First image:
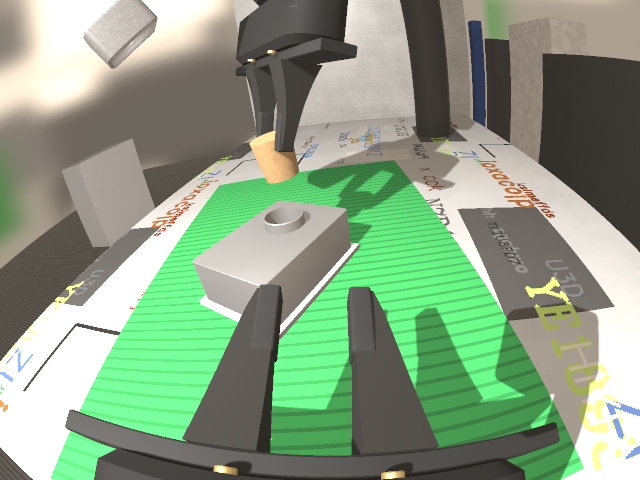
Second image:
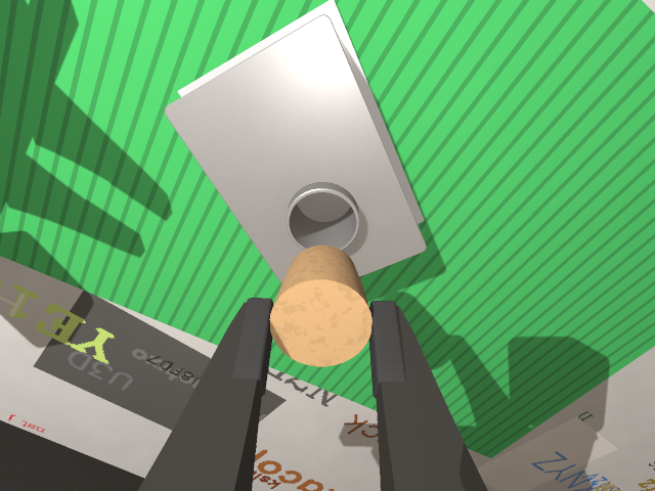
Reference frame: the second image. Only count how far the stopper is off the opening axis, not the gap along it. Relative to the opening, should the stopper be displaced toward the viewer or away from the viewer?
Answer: Toward the viewer
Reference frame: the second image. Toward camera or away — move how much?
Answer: 6 mm toward the camera.
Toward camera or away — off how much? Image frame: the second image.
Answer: 6 mm away from the camera.
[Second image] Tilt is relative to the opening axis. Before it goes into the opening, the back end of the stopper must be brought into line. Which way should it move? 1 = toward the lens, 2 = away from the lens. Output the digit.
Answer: 2
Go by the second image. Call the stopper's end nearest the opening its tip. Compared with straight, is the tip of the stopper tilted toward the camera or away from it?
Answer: The tip is tilted 8° away from the camera.
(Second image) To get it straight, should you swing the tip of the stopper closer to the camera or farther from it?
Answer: closer
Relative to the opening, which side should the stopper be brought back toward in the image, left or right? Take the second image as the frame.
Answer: Left
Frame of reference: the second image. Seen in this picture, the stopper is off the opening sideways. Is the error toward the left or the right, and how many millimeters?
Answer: Toward the right, 1 mm
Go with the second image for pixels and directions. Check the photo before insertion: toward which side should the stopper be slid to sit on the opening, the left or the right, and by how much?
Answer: The left, 1 mm
